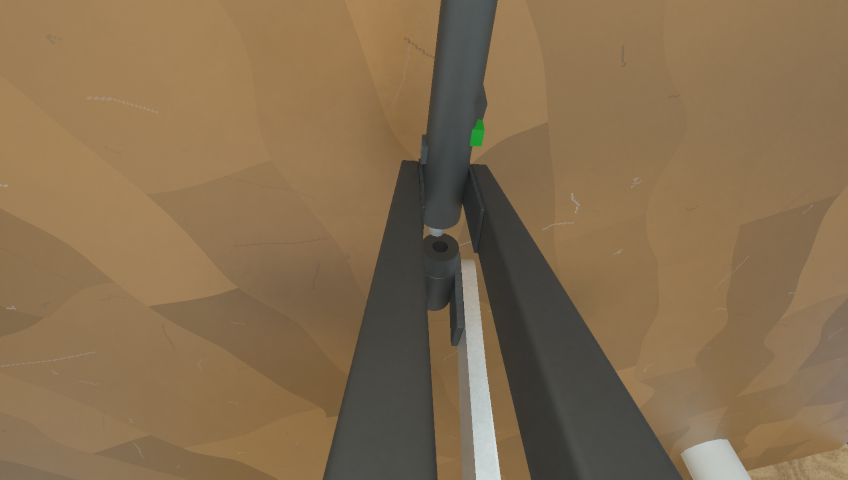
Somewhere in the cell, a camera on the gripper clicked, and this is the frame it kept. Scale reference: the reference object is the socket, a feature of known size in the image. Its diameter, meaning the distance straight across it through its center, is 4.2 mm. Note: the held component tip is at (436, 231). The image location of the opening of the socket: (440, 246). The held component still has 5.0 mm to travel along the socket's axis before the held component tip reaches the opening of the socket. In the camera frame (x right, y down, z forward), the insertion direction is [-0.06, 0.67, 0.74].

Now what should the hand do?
Move the held component 2 mm right and 1 mm to the near side. Then push it straight in.
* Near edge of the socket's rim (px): (439, 252)
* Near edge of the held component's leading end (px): (435, 236)
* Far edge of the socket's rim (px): (440, 240)
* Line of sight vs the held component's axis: 44°
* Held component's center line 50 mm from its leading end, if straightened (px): (460, 40)
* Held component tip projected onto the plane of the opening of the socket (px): (434, 243)
